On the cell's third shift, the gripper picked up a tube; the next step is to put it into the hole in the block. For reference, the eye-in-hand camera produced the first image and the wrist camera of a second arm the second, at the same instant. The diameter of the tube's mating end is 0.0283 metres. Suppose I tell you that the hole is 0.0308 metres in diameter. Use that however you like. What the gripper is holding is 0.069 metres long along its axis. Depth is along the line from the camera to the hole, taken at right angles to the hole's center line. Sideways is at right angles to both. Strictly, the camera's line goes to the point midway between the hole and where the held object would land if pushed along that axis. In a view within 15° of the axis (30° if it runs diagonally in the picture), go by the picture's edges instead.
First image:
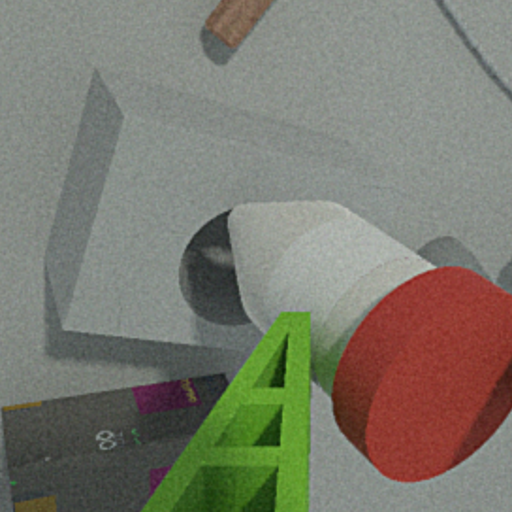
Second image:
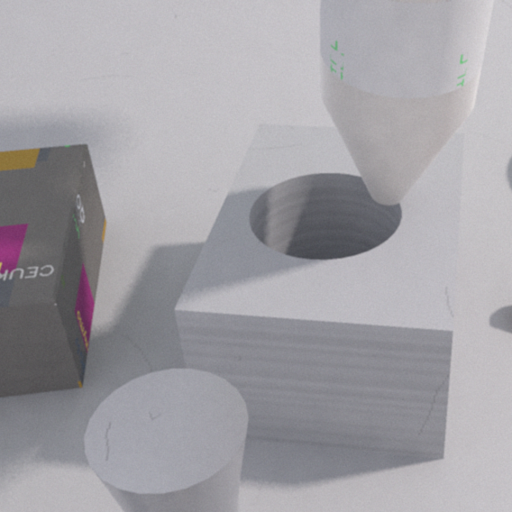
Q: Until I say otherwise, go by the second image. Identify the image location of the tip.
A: (387,193)
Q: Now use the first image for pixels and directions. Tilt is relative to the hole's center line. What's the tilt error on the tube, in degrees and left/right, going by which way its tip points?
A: 9° left
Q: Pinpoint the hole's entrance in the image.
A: (245,267)
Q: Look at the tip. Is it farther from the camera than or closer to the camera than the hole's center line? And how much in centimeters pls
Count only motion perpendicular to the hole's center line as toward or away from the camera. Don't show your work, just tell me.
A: 1.21 cm closer
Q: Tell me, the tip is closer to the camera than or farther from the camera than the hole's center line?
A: closer
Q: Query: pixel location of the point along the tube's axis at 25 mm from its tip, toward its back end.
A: (303,268)
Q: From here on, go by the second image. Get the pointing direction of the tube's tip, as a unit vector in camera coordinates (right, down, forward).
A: [-0.04, 0.68, 0.73]
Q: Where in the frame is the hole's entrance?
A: (325,213)
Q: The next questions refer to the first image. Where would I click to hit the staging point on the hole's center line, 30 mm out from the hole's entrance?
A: (293,340)
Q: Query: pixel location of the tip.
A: (242,219)
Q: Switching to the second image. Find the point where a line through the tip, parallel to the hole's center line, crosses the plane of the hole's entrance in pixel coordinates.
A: (387,200)
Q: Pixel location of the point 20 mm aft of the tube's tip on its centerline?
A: (395,114)
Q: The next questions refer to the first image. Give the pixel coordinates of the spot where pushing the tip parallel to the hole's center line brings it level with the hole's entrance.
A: (239,215)
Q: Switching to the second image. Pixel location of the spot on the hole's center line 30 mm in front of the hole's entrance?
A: (318,75)
